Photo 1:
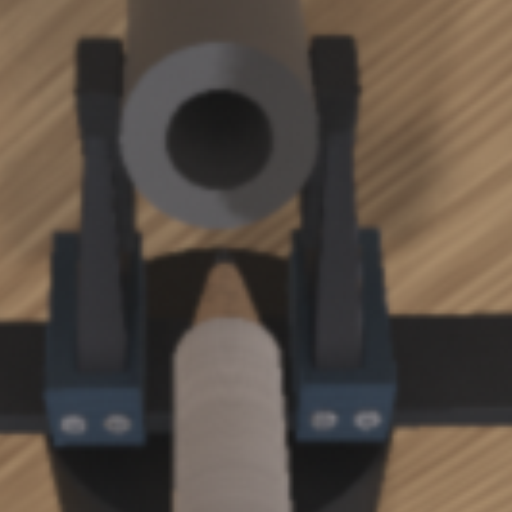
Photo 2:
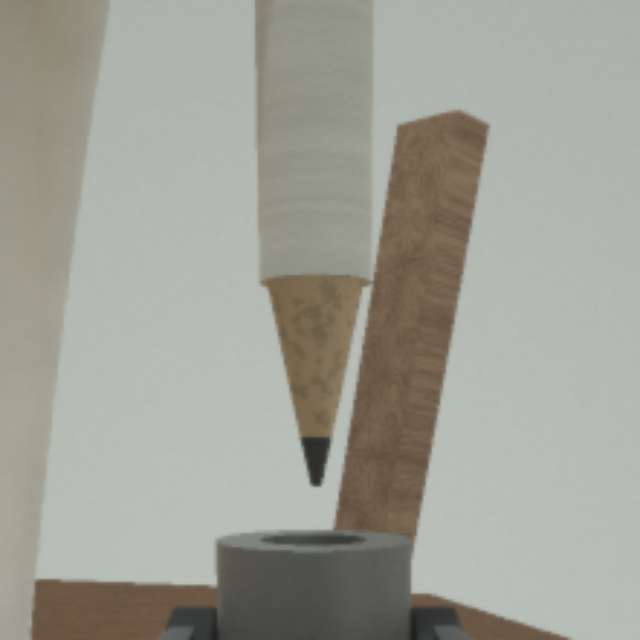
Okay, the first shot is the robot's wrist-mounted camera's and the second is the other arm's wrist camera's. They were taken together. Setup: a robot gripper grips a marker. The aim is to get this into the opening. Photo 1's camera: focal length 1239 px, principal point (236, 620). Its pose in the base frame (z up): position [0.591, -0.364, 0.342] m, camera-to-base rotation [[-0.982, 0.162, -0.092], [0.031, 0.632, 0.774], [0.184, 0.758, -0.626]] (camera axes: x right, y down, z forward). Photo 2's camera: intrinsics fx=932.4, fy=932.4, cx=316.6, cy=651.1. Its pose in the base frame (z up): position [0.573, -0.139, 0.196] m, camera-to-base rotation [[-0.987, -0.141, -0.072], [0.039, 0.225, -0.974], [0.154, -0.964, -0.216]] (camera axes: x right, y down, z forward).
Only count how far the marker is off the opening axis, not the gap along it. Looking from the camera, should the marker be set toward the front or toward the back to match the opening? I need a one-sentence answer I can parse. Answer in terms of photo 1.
It should be set toward the front.
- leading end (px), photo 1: (223, 250)
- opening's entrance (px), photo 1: (219, 141)
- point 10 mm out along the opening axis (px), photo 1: (221, 181)
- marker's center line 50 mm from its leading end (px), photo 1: (231, 501)
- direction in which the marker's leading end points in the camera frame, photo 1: [-0.03, -0.77, 0.63]
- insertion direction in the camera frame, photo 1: [-0.03, -0.77, 0.63]
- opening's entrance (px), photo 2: (313, 539)
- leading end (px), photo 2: (316, 485)
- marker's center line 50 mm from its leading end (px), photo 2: (314, 46)
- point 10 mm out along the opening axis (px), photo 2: (313, 467)
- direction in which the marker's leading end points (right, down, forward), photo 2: [0.00, 0.97, 0.23]
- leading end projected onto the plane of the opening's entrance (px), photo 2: (316, 549)
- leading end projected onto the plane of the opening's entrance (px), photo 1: (222, 218)

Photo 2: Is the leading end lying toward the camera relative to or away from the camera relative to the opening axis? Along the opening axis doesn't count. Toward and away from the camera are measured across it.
toward

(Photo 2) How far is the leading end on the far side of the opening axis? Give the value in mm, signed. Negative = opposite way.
-12.1
